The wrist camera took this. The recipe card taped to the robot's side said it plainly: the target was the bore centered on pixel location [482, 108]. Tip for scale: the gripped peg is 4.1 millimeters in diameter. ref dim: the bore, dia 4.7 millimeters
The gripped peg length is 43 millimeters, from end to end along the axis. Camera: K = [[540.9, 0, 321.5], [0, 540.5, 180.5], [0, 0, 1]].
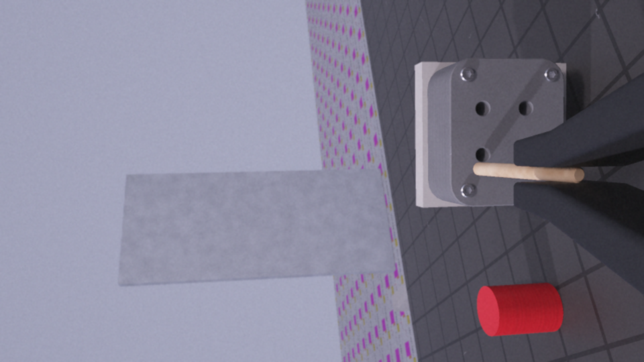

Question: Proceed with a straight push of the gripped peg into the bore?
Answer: No. Swing the gripped peg's tail end 9° towards the camera, pivoting on its tip. Move the gripped peg 19.3 mm up in the image and 3.6 mm away from the camera. Then push it straight in.
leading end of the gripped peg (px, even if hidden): (477, 168)
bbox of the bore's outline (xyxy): [476, 101, 489, 115]
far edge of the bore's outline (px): (489, 108)
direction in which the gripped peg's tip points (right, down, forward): [-0.30, -0.06, 0.95]
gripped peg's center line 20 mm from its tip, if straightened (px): (508, 170)
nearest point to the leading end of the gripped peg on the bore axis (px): (485, 108)
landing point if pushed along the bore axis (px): (475, 168)
